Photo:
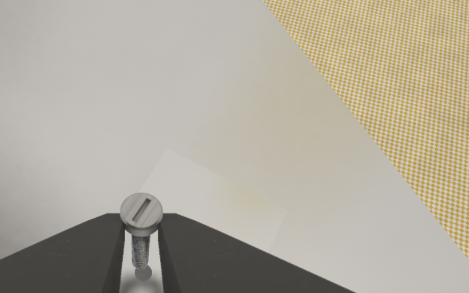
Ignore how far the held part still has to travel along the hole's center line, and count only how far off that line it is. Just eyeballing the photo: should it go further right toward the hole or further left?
It should go further right.
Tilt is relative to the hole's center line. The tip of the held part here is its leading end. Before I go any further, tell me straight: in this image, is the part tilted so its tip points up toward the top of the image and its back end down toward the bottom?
No
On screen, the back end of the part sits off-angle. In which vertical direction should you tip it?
Down
